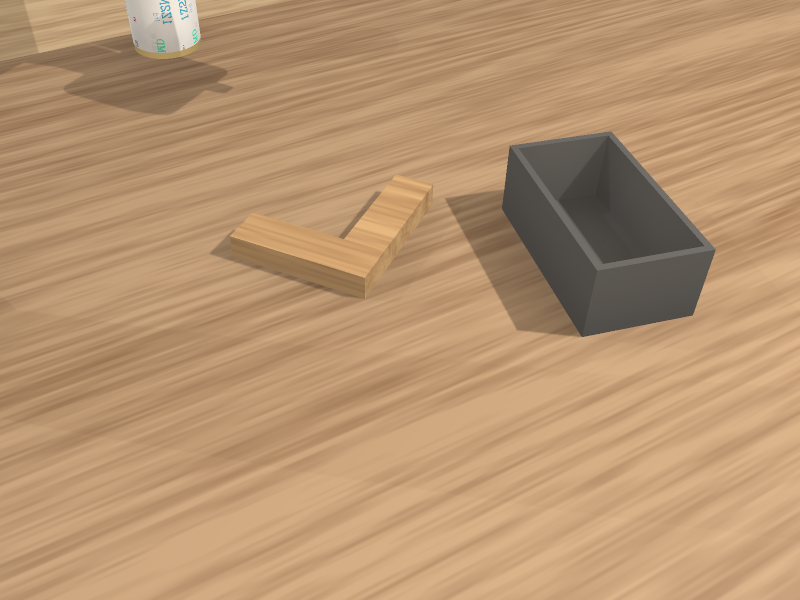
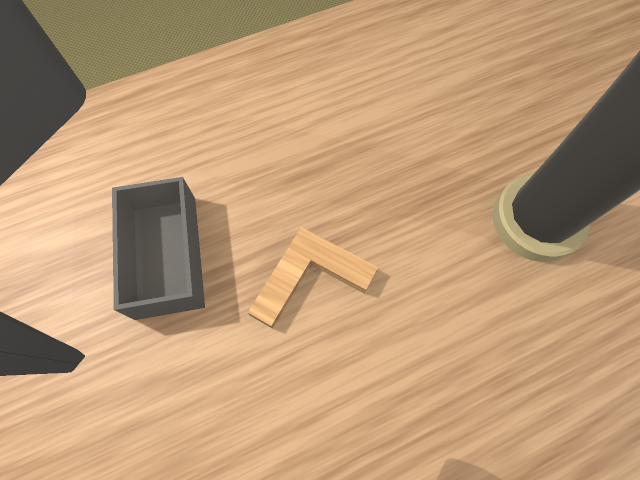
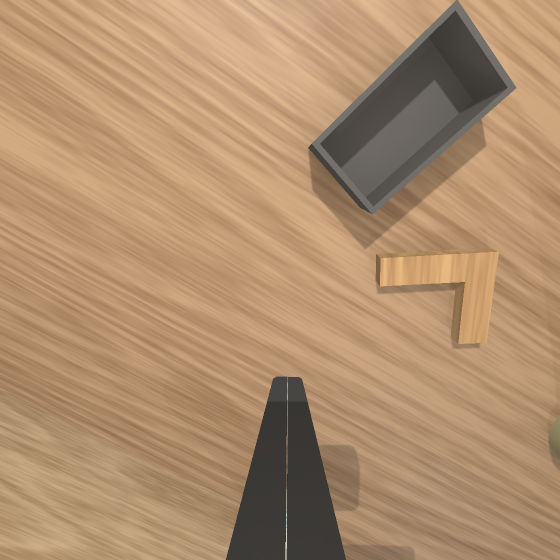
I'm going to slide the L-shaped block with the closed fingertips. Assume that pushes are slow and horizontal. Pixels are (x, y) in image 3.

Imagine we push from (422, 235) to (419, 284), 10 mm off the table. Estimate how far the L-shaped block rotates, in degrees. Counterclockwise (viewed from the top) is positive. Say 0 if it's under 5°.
20
